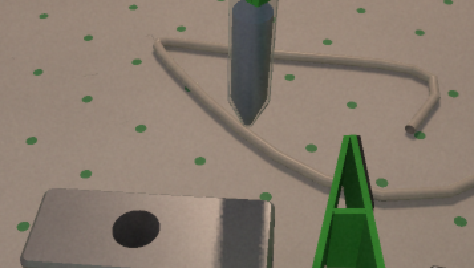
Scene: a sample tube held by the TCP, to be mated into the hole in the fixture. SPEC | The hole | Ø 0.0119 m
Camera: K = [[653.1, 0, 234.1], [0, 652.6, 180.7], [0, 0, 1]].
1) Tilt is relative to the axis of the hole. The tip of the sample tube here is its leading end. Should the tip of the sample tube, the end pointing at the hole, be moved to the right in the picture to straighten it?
Yes
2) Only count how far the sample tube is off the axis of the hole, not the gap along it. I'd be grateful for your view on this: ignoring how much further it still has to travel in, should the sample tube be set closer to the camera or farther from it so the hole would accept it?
closer
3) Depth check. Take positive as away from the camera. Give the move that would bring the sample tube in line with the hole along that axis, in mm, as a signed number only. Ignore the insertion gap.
-23.7
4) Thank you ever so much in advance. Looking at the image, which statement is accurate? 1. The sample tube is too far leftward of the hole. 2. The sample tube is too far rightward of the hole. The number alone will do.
2
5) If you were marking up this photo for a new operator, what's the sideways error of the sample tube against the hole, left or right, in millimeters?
Right, 31.0 mm
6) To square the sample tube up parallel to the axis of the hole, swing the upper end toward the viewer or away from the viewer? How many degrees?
3° away
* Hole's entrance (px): (136, 228)
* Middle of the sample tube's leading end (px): (247, 124)
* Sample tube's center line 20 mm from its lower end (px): (250, 66)
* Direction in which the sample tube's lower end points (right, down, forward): [-0.02, 0.62, 0.78]
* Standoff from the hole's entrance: 0.92 cm
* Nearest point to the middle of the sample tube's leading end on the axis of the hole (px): (130, 205)
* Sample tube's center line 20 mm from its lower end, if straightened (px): (246, 63)
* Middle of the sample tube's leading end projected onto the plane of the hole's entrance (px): (247, 148)
